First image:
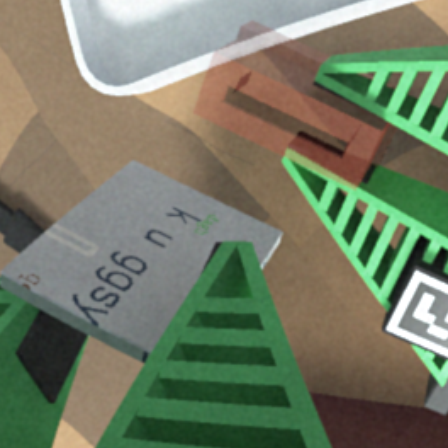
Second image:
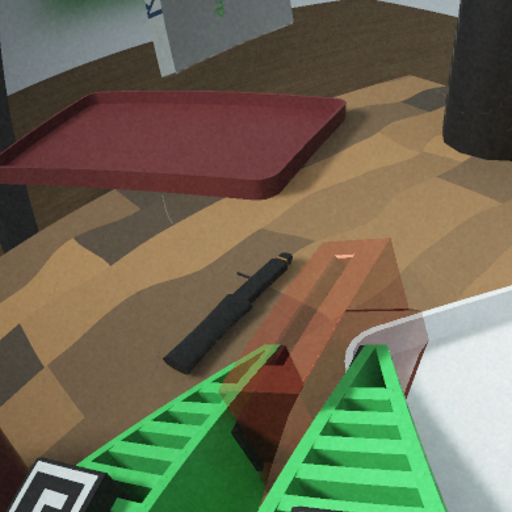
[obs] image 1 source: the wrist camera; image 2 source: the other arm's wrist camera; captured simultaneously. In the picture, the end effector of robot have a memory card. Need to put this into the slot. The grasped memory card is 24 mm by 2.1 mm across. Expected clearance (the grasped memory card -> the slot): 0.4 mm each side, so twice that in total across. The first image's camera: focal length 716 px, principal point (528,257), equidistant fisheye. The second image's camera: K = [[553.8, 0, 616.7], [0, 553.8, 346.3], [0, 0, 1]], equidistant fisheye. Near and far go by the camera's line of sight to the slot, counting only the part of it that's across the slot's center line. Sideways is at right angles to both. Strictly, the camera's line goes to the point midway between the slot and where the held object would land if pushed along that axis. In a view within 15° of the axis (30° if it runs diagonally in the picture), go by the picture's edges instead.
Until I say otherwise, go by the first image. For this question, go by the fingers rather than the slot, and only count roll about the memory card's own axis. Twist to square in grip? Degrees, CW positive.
-28°
